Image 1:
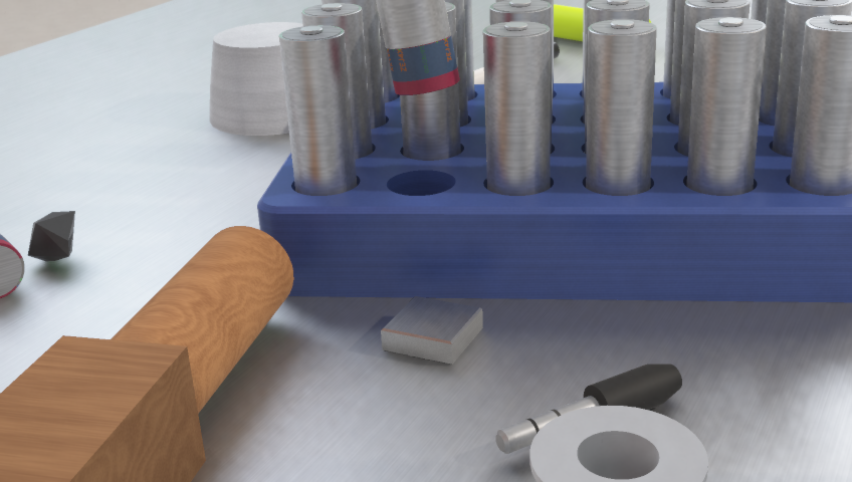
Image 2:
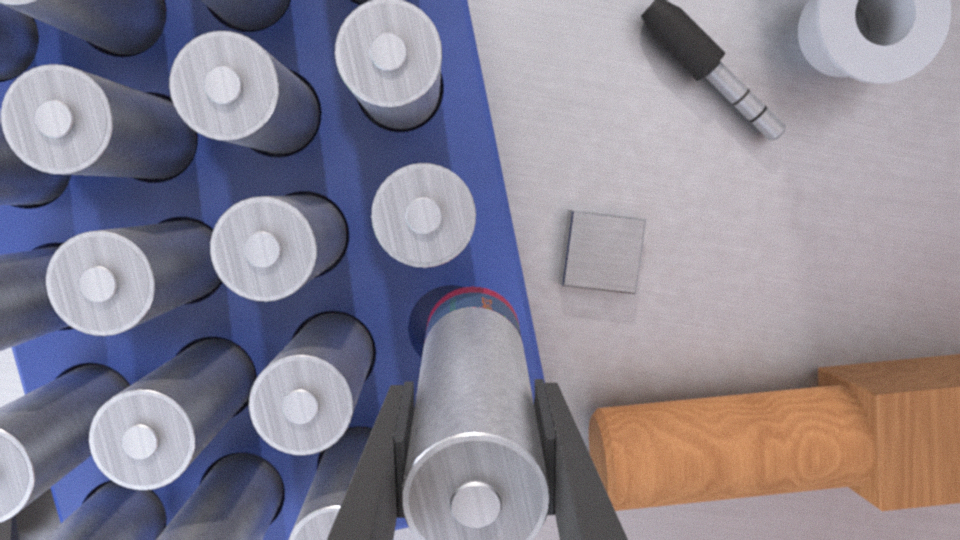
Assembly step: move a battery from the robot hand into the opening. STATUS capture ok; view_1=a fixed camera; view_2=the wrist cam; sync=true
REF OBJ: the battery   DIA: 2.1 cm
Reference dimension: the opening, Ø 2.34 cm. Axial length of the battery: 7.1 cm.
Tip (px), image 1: (427, 87)
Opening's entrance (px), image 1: (421, 182)
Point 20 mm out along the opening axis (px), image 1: (418, 126)
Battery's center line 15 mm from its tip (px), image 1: (418, 40)
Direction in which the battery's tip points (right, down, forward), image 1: [0.19, 0.93, 0.32]
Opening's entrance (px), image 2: (451, 327)
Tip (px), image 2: (473, 330)
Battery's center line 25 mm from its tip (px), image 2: (473, 374)
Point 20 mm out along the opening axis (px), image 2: (453, 341)
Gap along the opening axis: 35 mm
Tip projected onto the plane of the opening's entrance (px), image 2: (466, 307)
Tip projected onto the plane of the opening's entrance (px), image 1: (432, 188)
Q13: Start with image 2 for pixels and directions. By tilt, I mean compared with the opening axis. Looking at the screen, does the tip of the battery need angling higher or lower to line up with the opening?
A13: Lower
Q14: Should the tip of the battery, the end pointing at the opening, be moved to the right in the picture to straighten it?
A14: No
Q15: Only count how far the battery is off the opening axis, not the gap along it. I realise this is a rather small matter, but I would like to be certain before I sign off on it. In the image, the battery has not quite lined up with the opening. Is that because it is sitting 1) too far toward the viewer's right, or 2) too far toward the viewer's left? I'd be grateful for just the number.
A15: 1
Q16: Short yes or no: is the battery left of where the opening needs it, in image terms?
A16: No
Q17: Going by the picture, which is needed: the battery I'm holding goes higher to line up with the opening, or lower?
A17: lower
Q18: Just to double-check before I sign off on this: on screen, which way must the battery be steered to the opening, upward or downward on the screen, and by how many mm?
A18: Downward, 6 mm
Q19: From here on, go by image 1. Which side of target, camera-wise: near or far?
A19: Near.
